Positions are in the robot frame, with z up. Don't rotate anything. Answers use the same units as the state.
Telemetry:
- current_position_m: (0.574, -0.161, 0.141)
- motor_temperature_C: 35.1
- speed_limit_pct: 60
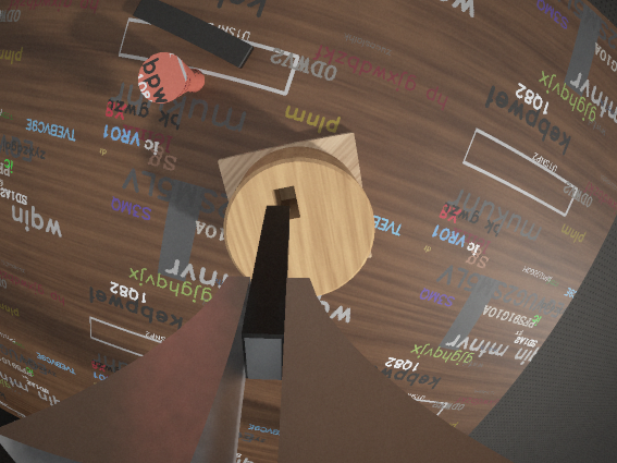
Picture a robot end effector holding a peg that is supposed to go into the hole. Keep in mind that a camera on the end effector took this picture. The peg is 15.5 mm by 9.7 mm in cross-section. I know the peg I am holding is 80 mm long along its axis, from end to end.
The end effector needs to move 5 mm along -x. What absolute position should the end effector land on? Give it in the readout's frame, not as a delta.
(0.569, -0.161, 0.141)
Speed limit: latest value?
60%
